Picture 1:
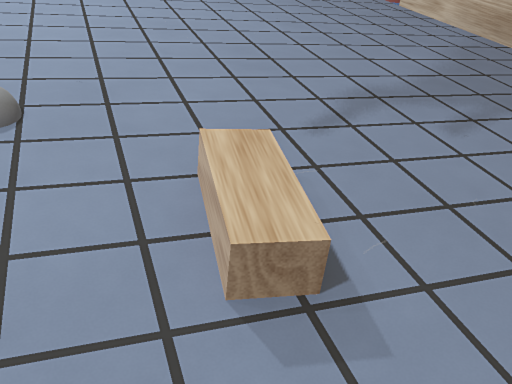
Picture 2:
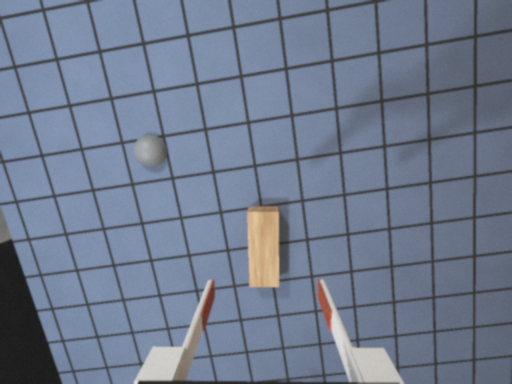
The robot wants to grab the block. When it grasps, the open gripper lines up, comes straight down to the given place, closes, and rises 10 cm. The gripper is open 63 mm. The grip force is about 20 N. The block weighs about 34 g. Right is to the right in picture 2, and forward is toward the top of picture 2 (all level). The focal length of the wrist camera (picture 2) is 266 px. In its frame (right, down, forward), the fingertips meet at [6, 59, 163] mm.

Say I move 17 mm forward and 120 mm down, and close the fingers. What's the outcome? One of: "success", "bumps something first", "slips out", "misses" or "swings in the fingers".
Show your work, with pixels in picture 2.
Open fingertips: [235, 209] and [295, 209]
Their height above the table: 13 mm
Way in: clear.
The fingers overlap it by 9 mm from their tips.
Width at the pads: 30 mm
Once gripped, the pads press on it head-on.
Weight: about 34 g
Center of mass: [263, 246], 40 mm horizontally from the middle of where it's gripped
The pads can hold that.
Answer: success
